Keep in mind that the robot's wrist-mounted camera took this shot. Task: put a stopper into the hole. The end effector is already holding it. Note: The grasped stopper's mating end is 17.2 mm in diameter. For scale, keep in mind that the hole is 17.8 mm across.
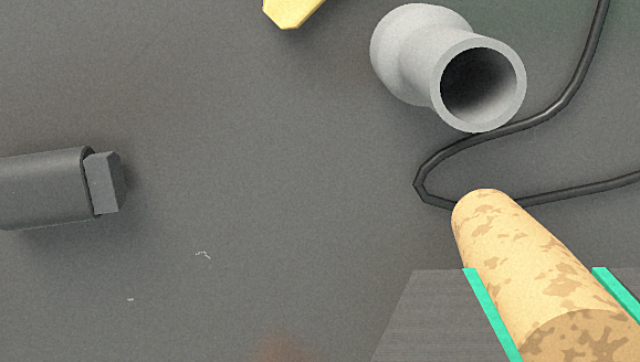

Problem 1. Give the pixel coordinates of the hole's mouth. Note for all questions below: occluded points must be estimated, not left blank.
[478, 85]

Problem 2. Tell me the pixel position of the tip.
[484, 219]

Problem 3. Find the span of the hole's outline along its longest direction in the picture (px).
79 px

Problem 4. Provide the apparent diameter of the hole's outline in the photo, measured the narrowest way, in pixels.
74 px

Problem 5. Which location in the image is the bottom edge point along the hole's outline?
[476, 123]

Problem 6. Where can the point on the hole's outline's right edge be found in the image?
[516, 85]

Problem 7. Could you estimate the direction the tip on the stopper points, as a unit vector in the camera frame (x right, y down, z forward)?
[0.00, -0.24, 0.97]

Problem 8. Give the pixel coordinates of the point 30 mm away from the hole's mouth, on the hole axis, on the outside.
[528, 114]

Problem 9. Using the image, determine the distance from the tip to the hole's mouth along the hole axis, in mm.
22 mm

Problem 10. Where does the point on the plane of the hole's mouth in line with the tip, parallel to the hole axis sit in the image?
[456, 182]

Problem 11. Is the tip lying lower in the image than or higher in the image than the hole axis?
Lower

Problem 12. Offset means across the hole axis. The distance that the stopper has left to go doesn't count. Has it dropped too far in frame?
Yes

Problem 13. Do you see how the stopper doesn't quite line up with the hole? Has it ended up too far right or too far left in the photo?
It's ended up too far left.

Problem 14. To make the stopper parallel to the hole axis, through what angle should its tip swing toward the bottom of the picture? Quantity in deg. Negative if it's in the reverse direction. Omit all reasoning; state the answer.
3

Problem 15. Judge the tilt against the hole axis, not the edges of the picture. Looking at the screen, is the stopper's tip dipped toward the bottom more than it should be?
No
